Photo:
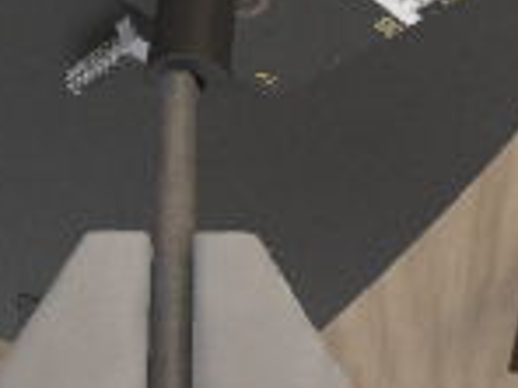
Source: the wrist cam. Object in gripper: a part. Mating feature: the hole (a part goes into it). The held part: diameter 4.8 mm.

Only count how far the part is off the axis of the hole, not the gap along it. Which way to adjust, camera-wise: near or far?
Far.

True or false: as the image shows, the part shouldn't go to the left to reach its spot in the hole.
True

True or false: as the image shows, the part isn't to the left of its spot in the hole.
False

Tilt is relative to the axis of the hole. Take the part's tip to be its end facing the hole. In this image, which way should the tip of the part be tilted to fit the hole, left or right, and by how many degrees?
Right, 5 degrees

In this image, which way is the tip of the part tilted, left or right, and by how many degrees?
Left, 5 degrees
